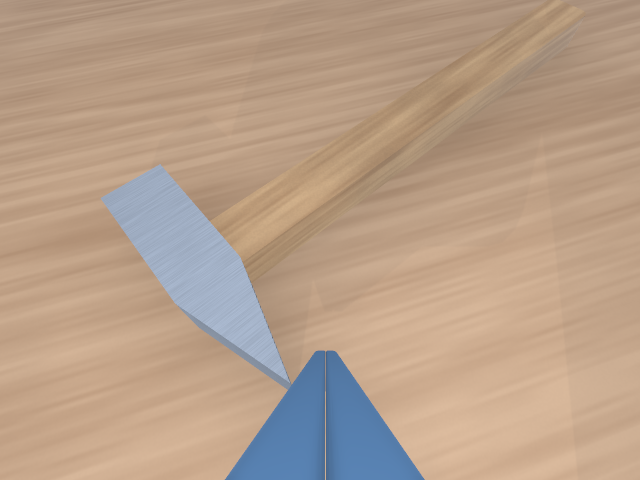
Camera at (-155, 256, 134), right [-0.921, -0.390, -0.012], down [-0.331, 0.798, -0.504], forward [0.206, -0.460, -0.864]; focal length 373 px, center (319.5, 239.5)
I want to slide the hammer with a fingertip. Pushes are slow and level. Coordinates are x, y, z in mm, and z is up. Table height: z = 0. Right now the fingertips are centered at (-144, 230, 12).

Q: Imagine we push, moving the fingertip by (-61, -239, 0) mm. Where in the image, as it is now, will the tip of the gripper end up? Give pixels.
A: (580, 10)

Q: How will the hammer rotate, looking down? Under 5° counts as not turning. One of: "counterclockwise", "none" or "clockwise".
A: none
